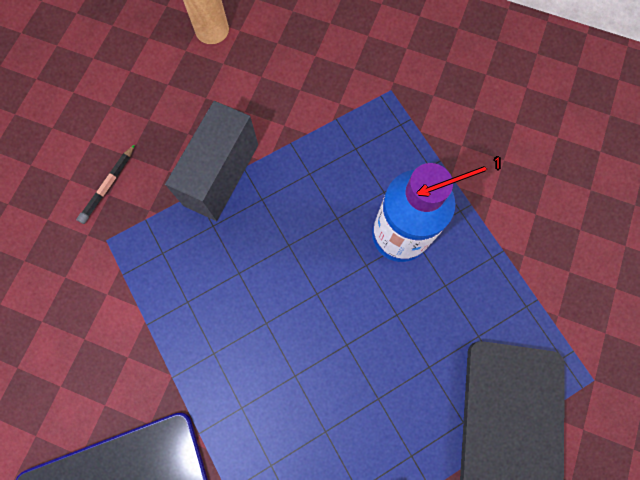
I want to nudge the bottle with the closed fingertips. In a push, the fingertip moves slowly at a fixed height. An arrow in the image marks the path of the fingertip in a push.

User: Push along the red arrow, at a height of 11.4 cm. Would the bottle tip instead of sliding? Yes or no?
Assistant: Yes
